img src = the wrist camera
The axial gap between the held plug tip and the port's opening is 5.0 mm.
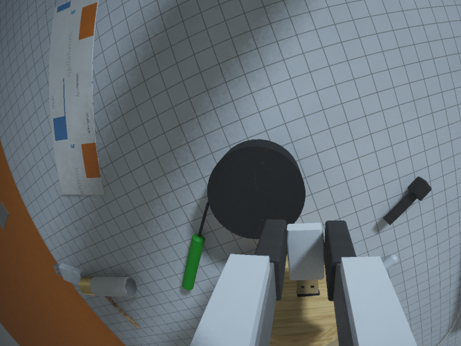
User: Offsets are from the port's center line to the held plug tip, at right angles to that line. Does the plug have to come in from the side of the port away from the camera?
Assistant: No
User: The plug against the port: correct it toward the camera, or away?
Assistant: away
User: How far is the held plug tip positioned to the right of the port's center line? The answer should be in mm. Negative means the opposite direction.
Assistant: 0
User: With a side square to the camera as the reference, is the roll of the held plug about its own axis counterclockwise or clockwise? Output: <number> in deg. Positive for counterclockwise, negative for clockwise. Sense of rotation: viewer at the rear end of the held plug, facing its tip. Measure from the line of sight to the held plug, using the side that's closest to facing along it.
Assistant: -2
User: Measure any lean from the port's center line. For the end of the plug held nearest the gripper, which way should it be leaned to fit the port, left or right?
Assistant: right
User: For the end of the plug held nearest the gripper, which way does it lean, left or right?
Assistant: left
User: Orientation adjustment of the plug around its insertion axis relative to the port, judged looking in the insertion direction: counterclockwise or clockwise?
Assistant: counterclockwise
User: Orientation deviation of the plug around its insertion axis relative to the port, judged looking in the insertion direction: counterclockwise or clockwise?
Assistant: clockwise
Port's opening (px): (308,292)
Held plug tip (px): (307,291)
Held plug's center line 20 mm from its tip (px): (306,264)
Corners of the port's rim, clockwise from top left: (297,290), (317,289), (319,294), (298,296)
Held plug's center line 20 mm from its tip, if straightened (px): (307,263)
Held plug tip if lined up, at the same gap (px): (308,286)
